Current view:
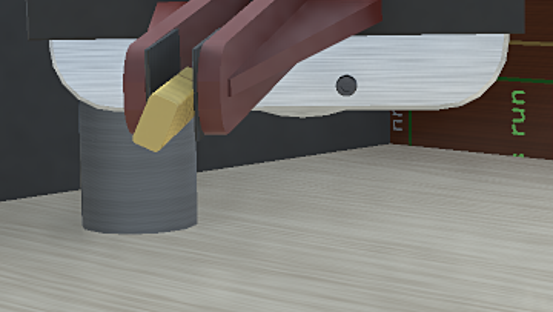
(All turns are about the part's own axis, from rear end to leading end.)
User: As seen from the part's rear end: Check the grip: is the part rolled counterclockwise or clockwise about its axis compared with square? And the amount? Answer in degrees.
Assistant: Counterclockwise, 25°

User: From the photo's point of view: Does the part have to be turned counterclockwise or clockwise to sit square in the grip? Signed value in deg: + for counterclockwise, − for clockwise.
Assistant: 25

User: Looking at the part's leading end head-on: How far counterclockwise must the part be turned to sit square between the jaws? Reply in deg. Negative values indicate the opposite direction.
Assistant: 25

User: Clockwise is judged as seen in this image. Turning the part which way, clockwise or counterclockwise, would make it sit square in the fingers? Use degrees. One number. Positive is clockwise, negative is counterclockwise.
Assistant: -25

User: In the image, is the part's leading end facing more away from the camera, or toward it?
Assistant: Toward
